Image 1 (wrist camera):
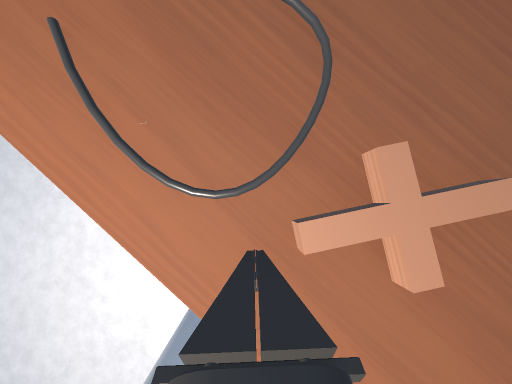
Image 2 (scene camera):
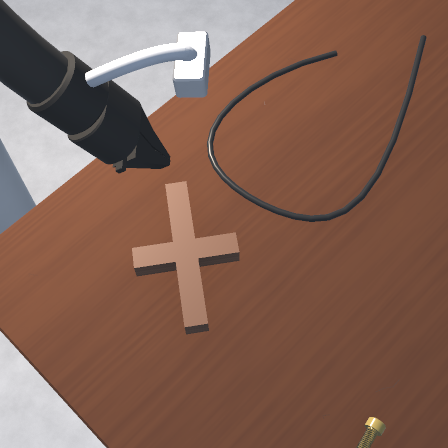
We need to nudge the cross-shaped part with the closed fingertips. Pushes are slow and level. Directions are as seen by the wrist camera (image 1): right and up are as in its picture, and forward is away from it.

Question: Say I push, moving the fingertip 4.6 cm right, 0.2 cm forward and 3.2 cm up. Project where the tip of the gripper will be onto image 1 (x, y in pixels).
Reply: (318, 209)

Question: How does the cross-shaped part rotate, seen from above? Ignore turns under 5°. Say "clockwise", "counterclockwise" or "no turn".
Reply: clockwise

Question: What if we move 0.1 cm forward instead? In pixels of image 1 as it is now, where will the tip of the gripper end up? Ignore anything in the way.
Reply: (255, 254)

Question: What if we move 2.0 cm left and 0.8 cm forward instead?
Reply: (228, 251)

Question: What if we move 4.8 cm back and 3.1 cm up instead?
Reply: (254, 222)
